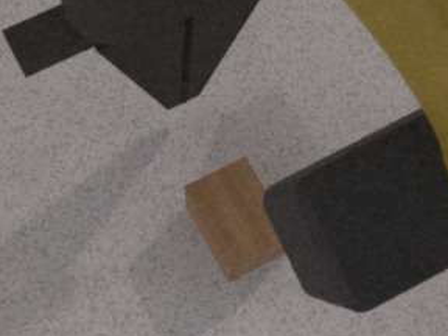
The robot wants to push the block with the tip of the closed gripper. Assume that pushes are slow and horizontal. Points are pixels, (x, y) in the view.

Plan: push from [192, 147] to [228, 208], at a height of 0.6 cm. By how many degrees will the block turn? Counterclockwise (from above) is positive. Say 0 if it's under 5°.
0
